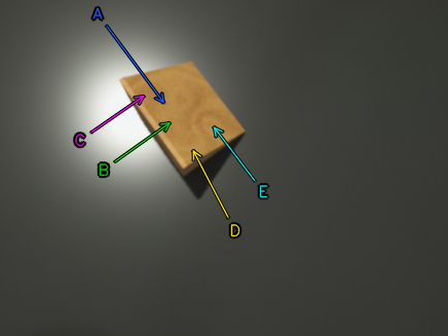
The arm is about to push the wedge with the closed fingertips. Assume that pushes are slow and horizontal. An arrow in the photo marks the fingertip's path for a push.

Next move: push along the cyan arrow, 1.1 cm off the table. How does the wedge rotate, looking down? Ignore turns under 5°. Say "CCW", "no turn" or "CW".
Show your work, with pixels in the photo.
The push goes from [254, 180] to [214, 127].
In the photo, it goes mostly up.
The center of mass is at [178, 118].
The push's line passes right of the center of mass.
Pushing up, right of the center of mass, turns it counterclockwise.
Answer: CCW
